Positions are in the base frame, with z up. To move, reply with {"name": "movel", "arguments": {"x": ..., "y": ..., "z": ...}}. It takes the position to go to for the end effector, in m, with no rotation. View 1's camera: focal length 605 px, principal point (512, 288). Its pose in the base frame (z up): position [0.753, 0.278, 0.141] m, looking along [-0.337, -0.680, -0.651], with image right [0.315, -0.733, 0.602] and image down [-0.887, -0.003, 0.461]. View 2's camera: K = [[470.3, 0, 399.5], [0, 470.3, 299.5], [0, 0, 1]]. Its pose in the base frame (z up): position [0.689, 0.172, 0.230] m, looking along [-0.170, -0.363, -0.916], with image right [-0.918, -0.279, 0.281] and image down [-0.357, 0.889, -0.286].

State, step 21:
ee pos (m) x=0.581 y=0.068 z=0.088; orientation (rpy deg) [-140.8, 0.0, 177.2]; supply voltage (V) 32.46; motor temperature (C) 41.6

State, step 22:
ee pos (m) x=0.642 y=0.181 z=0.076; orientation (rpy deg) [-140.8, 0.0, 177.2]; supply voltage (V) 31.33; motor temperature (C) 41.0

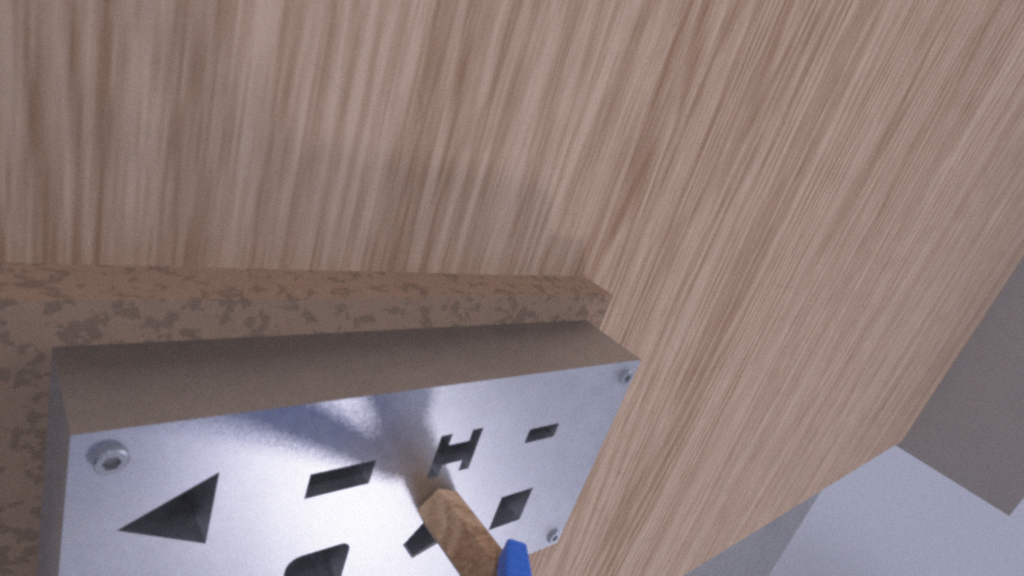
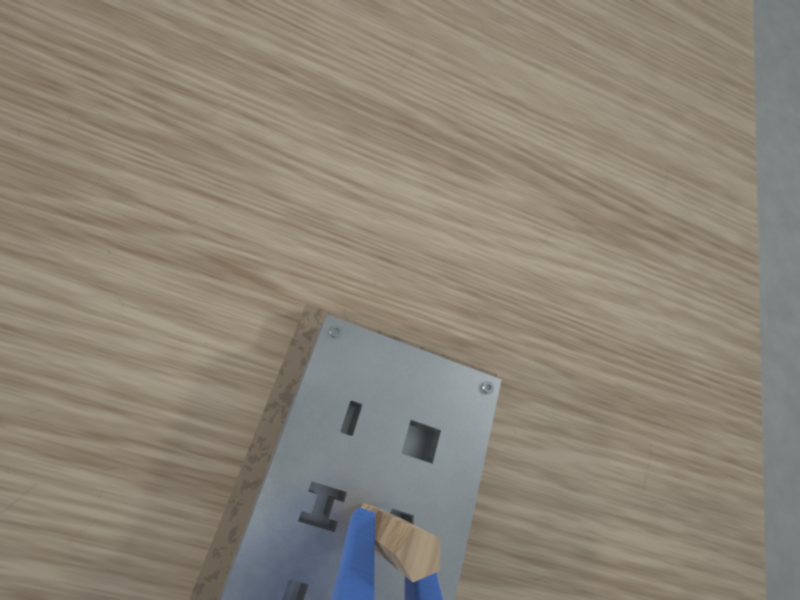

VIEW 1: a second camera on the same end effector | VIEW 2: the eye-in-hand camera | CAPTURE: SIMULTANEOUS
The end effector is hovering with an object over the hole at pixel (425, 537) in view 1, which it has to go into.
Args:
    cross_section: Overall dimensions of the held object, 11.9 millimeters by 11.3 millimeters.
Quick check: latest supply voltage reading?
31.33 V
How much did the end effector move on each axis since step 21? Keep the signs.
x=0.061 y=0.113 z=-0.012
